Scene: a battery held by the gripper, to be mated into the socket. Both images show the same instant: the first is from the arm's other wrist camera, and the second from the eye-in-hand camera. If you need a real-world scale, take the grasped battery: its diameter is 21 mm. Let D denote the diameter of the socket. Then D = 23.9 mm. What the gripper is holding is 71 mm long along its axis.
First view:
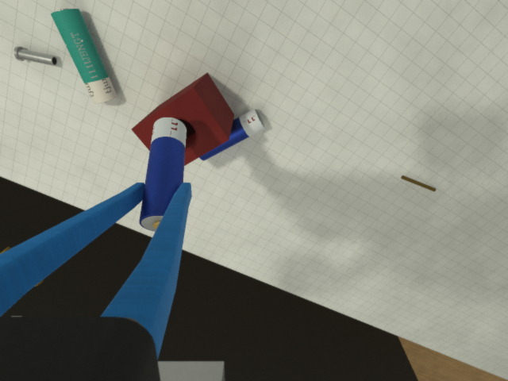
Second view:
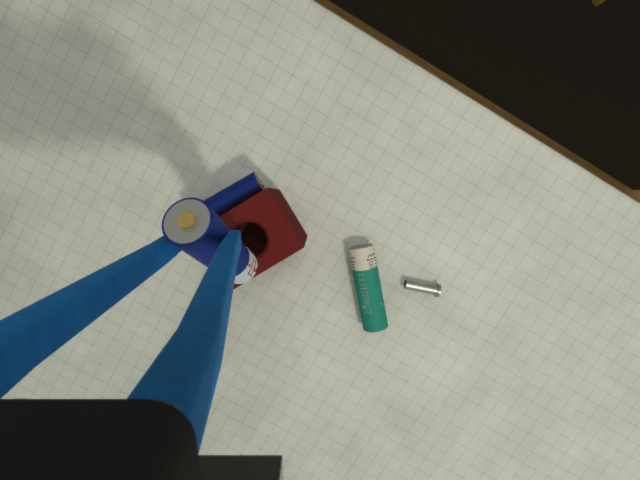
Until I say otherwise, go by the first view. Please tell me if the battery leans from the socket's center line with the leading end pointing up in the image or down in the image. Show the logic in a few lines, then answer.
Leading end at [170, 128]
50 mm back along its center line: [163, 192]
If it were straight, that would be at [145, 160]
The difference has a component of 37.1 px down in the image
At about 1.67 px/mm, that's 37.1 / 1.67 = 22.2 mm
Its rear end leans asin(22.2 / 50) = 26° that way, so its leading end points up in the image
So: Up
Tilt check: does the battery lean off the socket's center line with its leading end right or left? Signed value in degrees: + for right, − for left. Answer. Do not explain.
-5
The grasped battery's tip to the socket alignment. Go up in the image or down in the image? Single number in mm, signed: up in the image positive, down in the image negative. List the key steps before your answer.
Leading end at [170, 128], socket at [179, 135]
Gap along the axis ≈ 22.6 mm
Pushed straight in, it lands at [178, 118]
Its miss has a component of 16.5 px up in the image
Scale that way ≈ 1.32 px/mm
Offset = 16.5 / 1.32 = 12.5 mm
So: -12.5
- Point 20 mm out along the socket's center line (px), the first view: [173, 145]
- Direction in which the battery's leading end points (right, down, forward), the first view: [-0.09, -0.84, 0.54]
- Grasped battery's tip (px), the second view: [239, 266]
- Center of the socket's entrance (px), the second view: [248, 240]
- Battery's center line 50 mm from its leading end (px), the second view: [206, 237]
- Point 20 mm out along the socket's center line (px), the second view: [241, 244]
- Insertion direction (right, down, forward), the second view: [0.00, -0.12, 0.99]
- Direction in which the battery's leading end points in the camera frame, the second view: [0.09, 0.33, 0.94]
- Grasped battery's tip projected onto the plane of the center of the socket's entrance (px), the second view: [247, 259]
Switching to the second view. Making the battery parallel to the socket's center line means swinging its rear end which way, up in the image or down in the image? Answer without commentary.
Down
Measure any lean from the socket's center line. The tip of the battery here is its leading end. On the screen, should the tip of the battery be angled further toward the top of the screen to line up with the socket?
Yes
